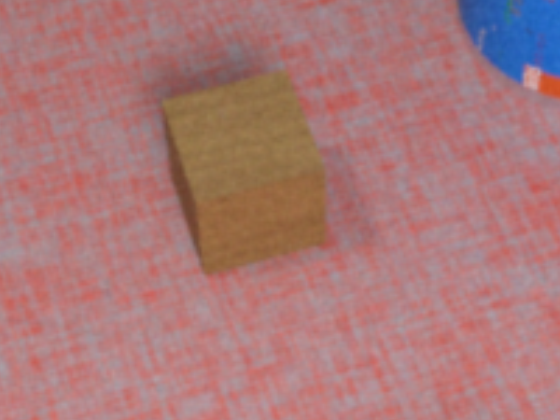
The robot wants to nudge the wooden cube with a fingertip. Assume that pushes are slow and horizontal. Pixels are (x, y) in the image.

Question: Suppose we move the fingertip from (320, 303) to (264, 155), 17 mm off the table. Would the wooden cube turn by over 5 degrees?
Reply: Yes.
